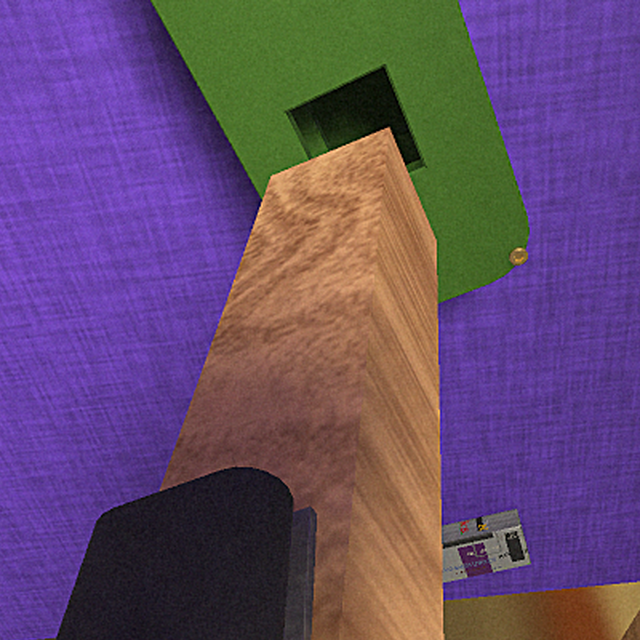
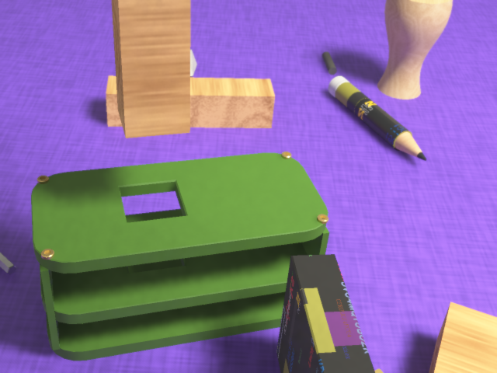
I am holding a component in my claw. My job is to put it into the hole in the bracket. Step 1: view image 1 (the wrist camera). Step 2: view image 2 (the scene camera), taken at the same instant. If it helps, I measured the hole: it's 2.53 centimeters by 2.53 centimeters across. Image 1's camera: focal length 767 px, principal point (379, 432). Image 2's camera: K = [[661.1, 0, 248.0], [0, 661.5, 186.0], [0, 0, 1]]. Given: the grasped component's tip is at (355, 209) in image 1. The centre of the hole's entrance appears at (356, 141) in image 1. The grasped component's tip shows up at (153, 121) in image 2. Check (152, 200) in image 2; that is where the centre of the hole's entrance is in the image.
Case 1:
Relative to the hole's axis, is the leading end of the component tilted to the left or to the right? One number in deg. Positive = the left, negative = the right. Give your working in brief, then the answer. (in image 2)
Leading end at (153, 121)
30 mm back along its center line: (151, 49)
If it were straight, that would be at (152, 52)
The difference has a component of 1.0 px to the left
At about 2.68 px/mm, that's 1.0 / 2.68 = 0.4 mm
Its tail end leans asin(0.4 / 30) = 1° that way, so its leading end points to the right
Final answer: -1
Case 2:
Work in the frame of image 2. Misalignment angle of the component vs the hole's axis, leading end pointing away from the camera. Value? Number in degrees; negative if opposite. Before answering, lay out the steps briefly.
Leading end at (153, 121)
30 mm back along its center line: (151, 49)
If it were straight, that would be at (152, 52)
The difference has a component of 2.8 px further from the camera
At about 1.16 px/mm, that's 2.8 / 1.16 = 2.4 mm
Its tail end leans asin(2.4 / 30) = 5° that way, so its leading end points nearer to the camera
Final answer: -5
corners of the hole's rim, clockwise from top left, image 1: (285, 113), (384, 67), (424, 167), (331, 207)
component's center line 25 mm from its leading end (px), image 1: (346, 274)
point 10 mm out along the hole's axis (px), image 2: (151, 181)
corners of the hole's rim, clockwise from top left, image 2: (119, 186), (175, 180), (186, 214), (126, 221)
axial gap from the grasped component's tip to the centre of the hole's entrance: 40.3 mm
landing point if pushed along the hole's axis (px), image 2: (154, 200)
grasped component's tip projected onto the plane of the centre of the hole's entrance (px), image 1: (355, 137)
